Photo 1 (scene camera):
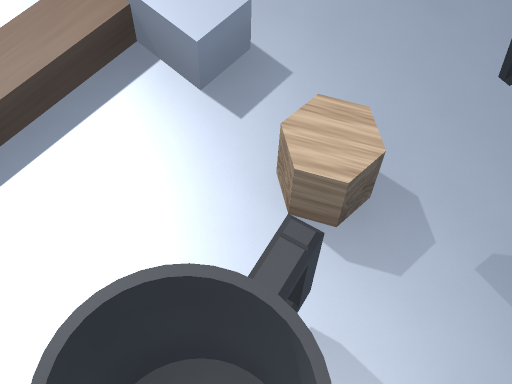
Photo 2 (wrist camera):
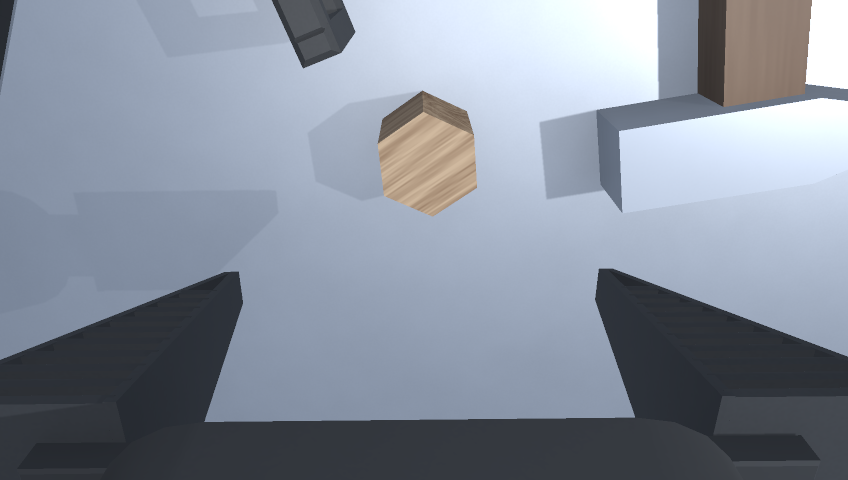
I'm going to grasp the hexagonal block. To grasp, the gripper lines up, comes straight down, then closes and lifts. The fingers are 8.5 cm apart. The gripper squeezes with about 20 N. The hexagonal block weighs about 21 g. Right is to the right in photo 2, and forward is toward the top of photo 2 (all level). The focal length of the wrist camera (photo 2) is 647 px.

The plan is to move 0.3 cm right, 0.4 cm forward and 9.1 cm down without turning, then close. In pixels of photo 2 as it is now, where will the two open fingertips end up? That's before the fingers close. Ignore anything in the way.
[308, 156] and [541, 154]

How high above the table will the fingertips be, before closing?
2.8 cm

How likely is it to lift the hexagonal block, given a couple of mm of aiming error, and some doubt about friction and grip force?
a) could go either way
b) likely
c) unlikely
b
